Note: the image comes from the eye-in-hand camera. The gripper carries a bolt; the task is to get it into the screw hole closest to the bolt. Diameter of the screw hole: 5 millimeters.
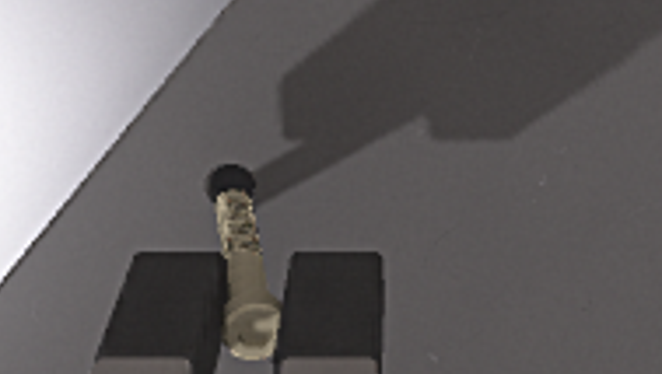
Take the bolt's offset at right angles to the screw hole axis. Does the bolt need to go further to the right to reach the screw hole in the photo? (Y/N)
N

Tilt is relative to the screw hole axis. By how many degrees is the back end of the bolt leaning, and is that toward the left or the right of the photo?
11.3°, toward the right.

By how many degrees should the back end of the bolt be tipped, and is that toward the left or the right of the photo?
11.3°, toward the left.

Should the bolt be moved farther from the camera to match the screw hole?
No

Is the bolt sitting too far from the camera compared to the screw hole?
Yes
